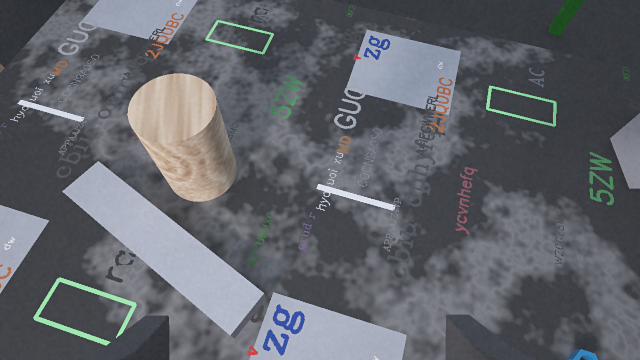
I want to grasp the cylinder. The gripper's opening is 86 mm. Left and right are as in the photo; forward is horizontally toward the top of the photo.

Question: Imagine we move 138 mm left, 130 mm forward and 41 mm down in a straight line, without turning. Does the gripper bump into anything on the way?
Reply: Yes
